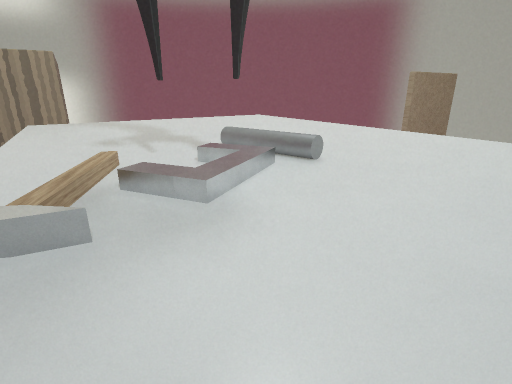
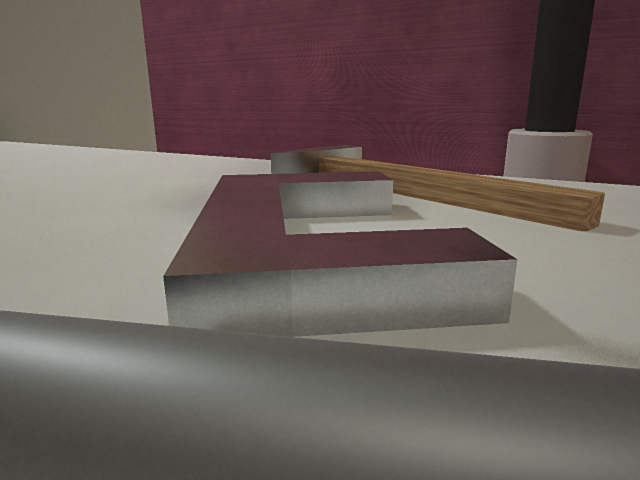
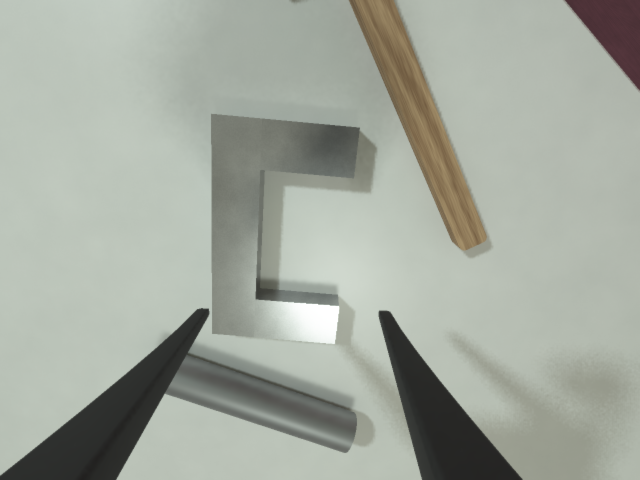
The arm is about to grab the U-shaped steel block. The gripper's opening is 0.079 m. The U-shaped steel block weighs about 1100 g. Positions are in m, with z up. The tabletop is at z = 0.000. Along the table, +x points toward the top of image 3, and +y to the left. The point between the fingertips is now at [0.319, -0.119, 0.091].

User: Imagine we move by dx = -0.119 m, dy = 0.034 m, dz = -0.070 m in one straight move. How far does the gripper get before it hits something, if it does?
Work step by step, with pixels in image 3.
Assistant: Path of the gripper's tip: [293, 312] to [260, 406]
Height above the table: 0.091 m to 0.021 m
After 0.125 m, a finger hits the solid steel rod at [202, 398].
Answer: About 0.125 m

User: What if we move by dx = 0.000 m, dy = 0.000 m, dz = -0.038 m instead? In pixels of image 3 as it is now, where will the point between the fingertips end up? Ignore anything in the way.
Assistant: [299, 279]

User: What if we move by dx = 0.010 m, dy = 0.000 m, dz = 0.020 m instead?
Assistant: [289, 314]
